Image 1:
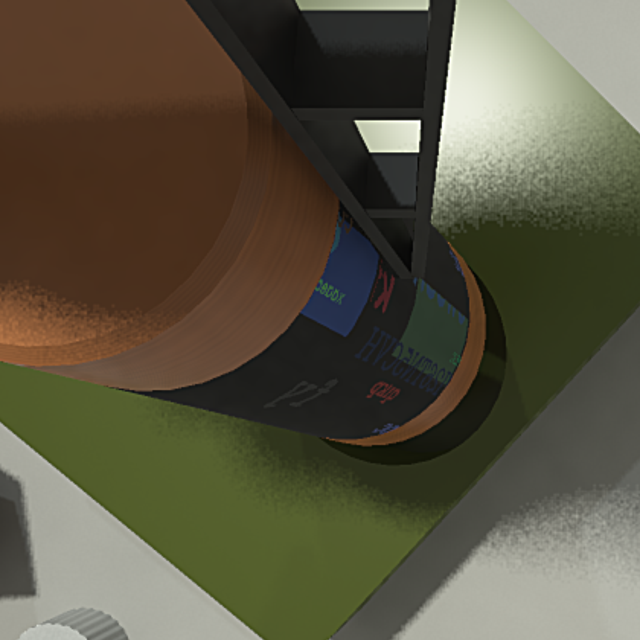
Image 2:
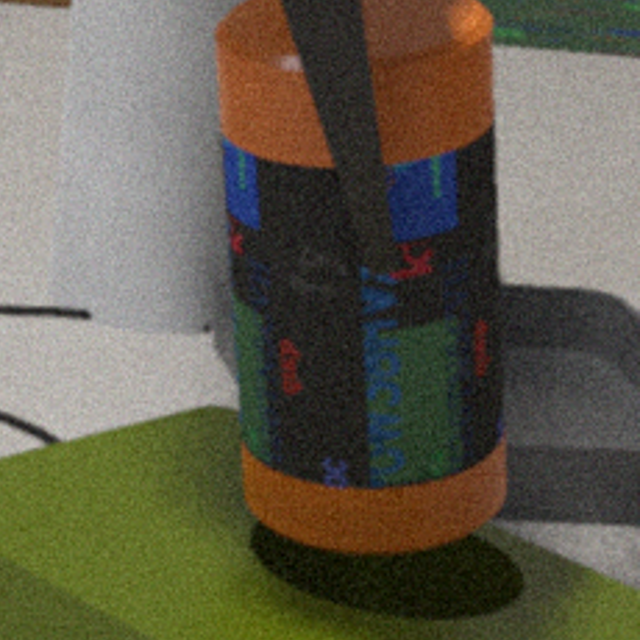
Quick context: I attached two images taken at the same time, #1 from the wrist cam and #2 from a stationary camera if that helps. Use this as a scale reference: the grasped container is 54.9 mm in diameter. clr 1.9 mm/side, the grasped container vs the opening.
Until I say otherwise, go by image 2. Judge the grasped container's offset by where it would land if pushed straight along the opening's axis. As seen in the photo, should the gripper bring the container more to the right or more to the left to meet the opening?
It should bring it more to the right.
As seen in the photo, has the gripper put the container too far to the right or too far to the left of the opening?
It has put it too far to the left.
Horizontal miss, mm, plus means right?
-4.2 mm
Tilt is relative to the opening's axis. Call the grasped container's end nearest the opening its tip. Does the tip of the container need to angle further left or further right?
Further left
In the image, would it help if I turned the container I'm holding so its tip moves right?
No
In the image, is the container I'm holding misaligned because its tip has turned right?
Yes
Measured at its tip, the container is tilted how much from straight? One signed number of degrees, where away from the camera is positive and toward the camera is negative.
+7°
